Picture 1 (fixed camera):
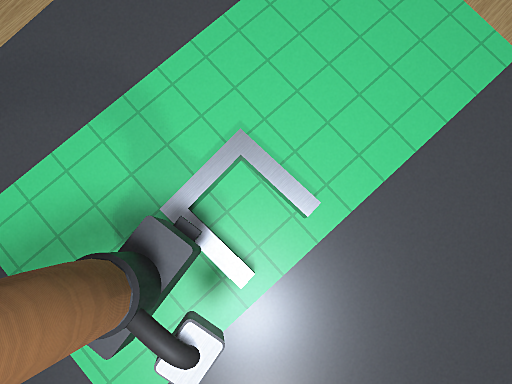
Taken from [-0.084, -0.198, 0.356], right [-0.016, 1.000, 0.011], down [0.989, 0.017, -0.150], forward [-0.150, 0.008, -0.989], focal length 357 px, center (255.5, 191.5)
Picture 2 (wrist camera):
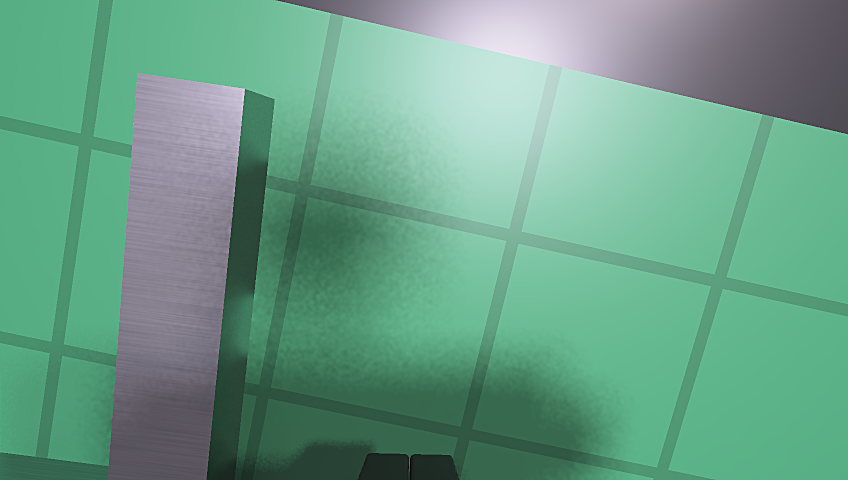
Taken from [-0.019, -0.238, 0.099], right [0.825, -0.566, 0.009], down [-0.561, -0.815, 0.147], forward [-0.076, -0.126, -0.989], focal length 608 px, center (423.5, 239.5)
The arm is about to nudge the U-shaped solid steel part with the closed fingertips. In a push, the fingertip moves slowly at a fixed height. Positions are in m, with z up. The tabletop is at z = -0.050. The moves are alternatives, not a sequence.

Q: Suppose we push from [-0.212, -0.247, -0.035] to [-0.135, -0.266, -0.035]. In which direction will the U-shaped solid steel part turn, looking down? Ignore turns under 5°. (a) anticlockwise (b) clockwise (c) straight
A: a

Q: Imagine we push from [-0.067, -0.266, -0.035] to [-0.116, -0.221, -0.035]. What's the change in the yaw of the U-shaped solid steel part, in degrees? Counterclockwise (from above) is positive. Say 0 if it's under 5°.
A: 10

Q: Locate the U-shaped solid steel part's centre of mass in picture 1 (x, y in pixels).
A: [232, 199]

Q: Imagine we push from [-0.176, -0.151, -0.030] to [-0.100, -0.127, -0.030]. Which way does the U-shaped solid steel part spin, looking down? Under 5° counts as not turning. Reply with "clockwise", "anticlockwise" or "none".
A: clockwise

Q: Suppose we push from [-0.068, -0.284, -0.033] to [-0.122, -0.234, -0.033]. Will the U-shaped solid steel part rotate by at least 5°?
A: No

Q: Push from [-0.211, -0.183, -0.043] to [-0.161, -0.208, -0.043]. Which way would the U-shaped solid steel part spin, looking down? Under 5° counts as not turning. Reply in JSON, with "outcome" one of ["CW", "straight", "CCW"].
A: {"outcome": "straight"}

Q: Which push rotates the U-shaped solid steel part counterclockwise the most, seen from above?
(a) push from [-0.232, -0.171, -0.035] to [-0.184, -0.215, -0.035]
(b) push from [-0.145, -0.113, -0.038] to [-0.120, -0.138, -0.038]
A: (a)
